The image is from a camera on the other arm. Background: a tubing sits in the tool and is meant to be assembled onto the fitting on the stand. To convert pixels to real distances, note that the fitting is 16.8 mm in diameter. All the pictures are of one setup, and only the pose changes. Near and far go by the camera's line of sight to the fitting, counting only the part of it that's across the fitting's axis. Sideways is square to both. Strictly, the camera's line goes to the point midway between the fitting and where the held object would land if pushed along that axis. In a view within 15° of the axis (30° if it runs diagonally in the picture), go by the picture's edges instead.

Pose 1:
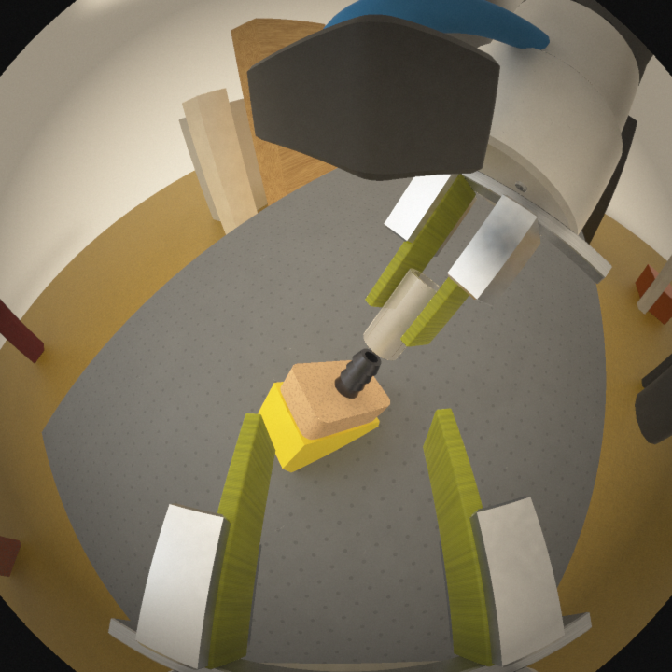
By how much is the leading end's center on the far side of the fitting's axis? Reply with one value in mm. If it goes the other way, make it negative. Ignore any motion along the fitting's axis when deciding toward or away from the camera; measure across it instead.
0.0
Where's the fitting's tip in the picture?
[371, 357]
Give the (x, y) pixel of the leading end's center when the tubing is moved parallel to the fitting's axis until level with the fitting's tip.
[371, 357]

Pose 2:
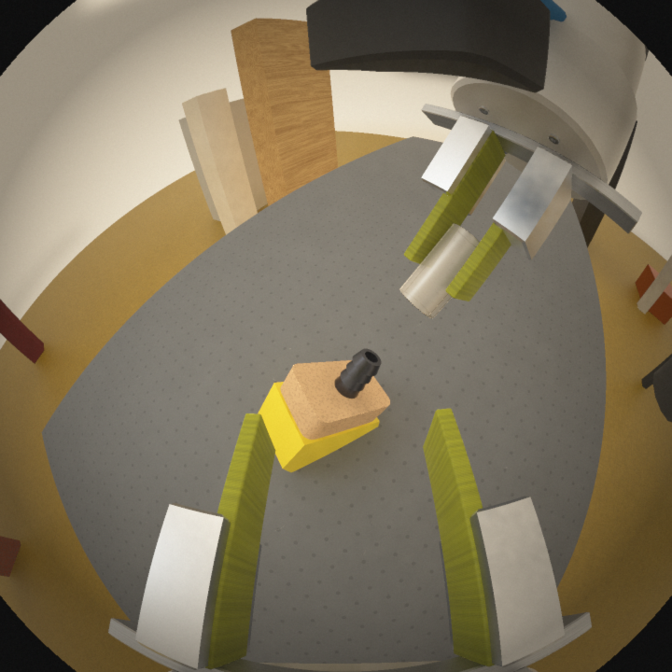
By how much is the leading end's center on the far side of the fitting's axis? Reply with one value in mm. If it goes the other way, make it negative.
2.7
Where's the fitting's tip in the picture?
[371, 357]
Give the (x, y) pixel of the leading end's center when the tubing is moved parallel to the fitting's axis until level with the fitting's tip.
[374, 356]
